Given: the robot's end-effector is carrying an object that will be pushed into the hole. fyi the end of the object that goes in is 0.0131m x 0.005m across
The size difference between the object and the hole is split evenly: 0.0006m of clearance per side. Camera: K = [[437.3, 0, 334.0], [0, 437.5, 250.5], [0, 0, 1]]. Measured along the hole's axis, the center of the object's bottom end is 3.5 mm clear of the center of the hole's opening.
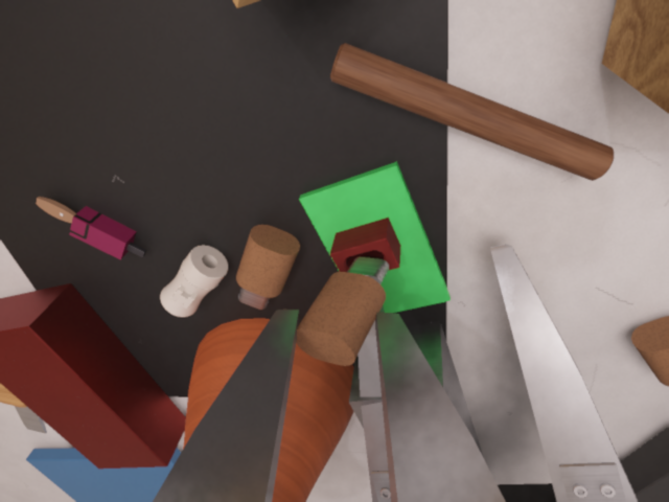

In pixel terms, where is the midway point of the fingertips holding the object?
[337, 316]

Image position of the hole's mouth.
[364, 261]

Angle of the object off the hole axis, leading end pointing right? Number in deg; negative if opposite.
+16

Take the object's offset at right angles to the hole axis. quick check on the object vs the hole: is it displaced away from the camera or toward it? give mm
toward the camera, 2 mm

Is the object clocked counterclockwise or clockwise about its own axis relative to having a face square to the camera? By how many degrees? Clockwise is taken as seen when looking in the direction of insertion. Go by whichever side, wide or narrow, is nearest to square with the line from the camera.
counterclockwise, 33°

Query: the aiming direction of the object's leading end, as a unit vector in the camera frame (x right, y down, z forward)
[0.43, -0.63, 0.64]

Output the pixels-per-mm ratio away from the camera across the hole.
2.2

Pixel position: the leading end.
[372, 263]

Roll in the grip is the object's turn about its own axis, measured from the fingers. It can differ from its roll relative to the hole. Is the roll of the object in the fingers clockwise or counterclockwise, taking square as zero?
counterclockwise

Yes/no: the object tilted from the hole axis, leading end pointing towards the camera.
yes

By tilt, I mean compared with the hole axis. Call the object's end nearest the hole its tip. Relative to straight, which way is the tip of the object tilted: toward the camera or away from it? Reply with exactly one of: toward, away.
toward

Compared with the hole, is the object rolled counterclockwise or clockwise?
clockwise

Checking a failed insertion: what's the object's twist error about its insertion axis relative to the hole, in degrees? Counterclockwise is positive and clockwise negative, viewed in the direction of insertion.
-11°

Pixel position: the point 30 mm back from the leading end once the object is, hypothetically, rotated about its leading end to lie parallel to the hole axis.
[363, 325]

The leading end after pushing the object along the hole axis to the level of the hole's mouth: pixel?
[372, 257]

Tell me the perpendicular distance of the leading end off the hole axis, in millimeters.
4 mm
